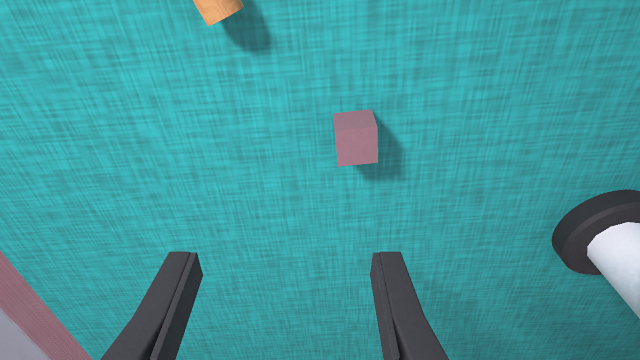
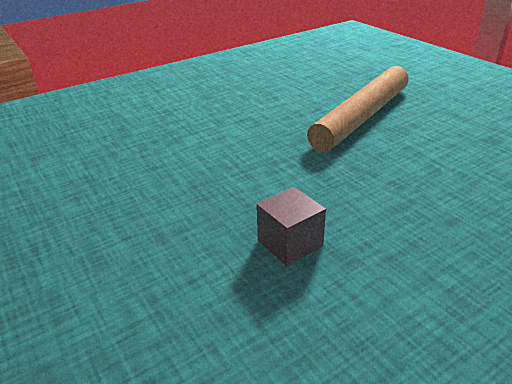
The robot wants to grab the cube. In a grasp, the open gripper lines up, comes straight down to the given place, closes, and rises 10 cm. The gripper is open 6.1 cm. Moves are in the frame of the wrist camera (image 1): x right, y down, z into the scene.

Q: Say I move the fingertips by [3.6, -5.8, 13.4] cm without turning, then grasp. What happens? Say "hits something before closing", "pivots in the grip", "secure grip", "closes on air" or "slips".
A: secure grip

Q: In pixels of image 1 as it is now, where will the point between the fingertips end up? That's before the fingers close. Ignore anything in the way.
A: [352, 142]
